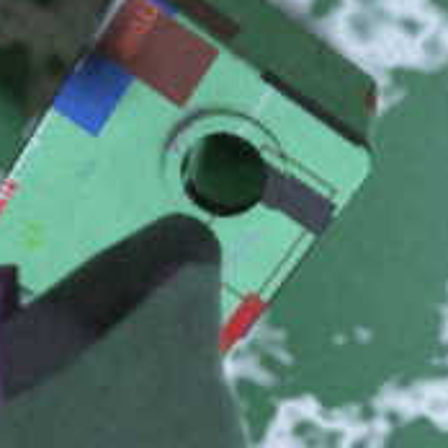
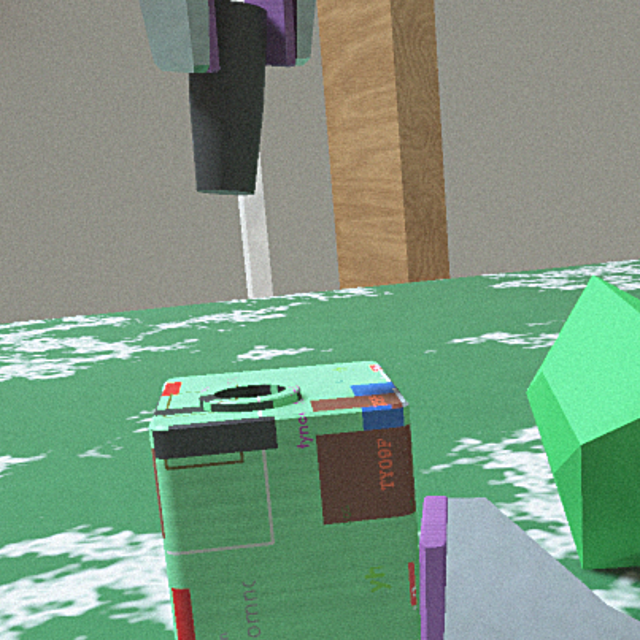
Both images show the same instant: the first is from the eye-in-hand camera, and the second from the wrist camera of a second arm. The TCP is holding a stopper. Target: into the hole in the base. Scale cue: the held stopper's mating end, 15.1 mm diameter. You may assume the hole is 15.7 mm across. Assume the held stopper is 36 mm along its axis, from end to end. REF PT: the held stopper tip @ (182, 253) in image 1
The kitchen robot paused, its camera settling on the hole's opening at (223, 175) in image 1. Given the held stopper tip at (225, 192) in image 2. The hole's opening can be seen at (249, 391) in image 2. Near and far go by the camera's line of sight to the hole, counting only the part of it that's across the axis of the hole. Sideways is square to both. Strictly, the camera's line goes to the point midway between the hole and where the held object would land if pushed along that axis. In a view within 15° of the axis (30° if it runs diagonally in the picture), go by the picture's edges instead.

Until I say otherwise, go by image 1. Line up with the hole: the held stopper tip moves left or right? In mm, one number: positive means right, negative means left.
-1
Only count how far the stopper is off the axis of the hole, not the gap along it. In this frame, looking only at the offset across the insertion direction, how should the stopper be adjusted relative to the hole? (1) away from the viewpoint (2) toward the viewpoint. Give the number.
1
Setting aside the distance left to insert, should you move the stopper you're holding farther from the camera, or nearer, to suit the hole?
Farther
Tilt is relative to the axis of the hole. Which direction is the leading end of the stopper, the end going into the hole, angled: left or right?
right
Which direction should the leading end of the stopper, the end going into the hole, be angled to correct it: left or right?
left
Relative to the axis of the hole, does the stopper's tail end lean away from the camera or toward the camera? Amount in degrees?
away, 5°
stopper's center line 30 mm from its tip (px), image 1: (87, 348)
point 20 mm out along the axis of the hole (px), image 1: (202, 209)
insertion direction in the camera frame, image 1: [0.08, -0.31, 0.95]
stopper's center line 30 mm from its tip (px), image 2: (227, 42)
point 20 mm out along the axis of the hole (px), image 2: (240, 299)
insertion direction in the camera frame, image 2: [0.06, 0.97, 0.24]
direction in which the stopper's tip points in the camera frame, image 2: [-0.04, 0.99, 0.14]
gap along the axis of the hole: 42 mm
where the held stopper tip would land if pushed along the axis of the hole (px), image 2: (246, 393)
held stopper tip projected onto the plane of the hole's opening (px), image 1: (232, 170)
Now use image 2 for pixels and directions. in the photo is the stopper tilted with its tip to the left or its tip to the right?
left
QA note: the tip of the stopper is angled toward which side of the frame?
Left
